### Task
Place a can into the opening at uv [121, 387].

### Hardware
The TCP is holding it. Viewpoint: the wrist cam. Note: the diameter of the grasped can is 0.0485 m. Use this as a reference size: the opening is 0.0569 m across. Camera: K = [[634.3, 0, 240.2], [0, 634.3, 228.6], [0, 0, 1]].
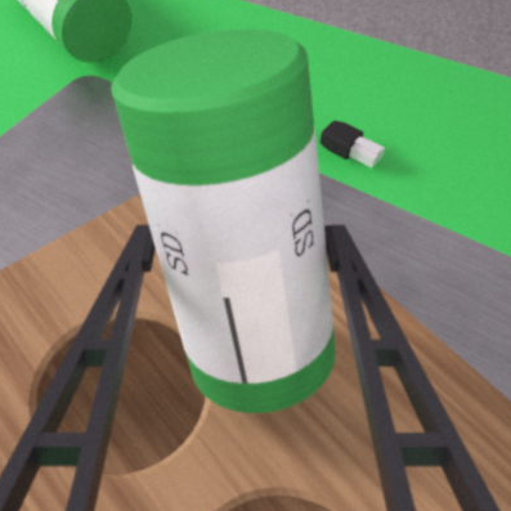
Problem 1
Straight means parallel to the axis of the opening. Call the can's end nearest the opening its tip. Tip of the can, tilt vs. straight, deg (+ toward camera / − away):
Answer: 17°
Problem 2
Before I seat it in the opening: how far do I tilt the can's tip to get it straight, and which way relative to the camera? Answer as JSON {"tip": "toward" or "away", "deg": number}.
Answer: {"tip": "away", "deg": 17}
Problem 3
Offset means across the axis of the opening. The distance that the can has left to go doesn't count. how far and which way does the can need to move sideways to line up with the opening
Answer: 48.0 mm left
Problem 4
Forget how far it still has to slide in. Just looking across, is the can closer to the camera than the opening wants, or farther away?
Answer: farther away
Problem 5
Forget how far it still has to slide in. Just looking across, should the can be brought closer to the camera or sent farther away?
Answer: closer
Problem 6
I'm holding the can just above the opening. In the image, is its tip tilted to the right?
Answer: Yes
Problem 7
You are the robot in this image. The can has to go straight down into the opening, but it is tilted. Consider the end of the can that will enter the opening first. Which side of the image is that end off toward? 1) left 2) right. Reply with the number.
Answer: 2
